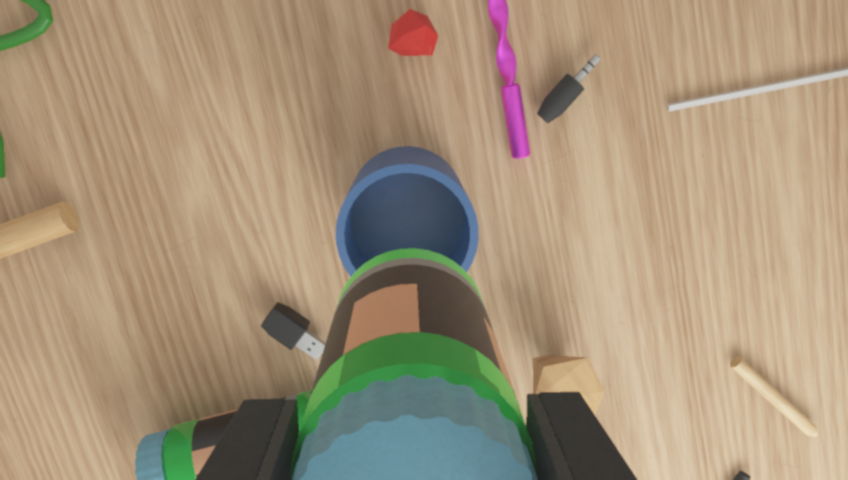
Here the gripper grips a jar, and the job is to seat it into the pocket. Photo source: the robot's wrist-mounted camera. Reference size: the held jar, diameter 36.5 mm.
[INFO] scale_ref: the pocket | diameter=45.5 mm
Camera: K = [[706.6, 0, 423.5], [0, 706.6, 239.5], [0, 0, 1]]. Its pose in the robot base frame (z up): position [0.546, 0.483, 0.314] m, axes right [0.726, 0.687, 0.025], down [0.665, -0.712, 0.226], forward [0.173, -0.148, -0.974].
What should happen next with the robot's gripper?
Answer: It's lined up and straight, so guide it straight in.
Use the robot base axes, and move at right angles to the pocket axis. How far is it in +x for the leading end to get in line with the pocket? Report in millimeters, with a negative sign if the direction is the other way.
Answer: -2.0
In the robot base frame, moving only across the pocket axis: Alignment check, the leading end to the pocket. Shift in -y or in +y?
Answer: +y
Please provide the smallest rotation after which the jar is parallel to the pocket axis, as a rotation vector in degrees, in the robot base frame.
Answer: [0, 0, 0]
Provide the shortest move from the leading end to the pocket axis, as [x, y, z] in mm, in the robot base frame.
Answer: [-2.0, 1.1, 0.0]
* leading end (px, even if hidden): (410, 318)
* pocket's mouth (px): (407, 235)
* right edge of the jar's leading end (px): (476, 317)
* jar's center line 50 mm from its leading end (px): (412, 412)
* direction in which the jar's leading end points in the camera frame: [-0.03, -0.23, 0.97]
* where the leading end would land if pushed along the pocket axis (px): (409, 241)
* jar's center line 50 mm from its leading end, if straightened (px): (412, 412)
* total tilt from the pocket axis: 0°
